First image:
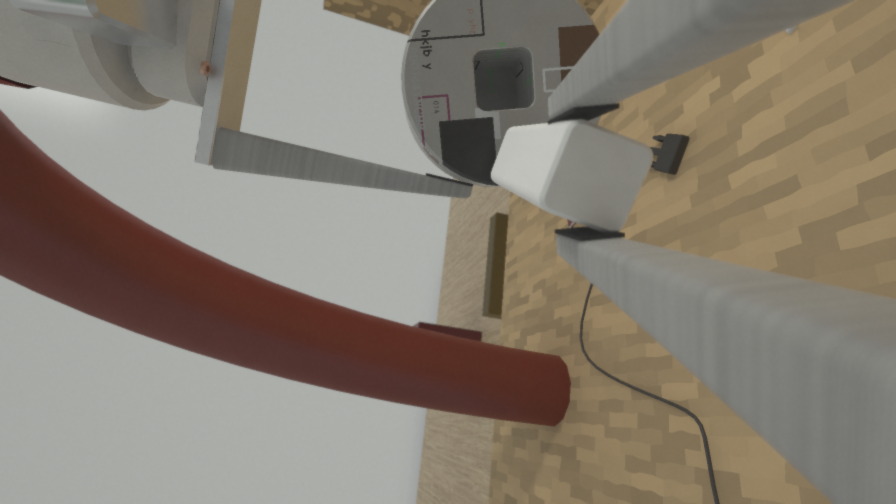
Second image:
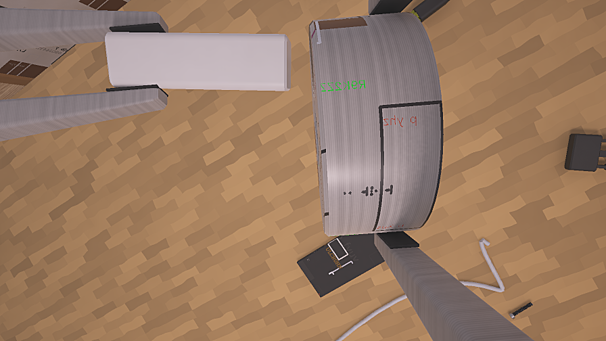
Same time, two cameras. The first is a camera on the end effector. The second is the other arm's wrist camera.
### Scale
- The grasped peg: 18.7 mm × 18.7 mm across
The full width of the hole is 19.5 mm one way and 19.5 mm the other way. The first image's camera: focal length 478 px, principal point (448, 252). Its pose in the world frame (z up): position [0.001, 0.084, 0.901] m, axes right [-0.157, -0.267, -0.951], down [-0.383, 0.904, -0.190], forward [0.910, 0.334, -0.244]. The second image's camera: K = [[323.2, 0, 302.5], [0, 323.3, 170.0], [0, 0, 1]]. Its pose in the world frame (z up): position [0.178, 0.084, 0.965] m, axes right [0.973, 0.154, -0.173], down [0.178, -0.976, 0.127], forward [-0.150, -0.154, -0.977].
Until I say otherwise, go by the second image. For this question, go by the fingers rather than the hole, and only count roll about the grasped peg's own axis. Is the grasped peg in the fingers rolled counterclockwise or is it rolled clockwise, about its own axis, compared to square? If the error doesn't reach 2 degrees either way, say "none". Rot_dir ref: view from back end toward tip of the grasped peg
clockwise

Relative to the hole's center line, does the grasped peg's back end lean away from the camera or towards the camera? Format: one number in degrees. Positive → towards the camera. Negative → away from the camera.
-2

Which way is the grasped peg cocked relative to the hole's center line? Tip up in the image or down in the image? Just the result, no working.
down

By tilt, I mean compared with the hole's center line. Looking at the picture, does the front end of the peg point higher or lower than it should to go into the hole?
lower

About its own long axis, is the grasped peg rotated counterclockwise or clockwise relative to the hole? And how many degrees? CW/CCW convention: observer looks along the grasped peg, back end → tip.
25 degrees clockwise

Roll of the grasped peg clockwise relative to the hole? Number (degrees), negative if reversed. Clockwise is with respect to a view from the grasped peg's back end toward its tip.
25

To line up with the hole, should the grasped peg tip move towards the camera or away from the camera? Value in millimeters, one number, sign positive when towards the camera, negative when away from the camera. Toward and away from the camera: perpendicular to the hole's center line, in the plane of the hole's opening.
14.4

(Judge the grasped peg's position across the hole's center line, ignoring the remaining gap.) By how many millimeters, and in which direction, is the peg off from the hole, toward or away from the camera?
14.4 mm away from the camera
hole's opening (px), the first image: (504, 79)
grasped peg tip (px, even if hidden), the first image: (525, 162)
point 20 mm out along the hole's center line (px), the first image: (516, 63)
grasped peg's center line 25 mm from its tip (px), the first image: (545, 167)
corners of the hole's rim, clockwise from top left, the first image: (472, 50), (531, 45), (535, 106), (477, 111)
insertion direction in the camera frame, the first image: [-0.06, -0.13, 0.99]
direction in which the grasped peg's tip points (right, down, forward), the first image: [-0.07, -0.23, 0.97]
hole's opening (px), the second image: (316, 133)
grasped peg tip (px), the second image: (289, 64)
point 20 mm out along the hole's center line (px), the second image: (257, 137)
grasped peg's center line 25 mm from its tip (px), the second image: (221, 63)
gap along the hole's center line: 7.9 mm
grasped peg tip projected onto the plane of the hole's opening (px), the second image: (310, 62)
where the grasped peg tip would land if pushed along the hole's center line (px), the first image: (519, 163)

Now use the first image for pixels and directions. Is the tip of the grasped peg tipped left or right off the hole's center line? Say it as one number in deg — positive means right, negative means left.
0

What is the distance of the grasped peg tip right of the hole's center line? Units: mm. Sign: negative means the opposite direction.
5.8

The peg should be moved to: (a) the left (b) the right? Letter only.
a
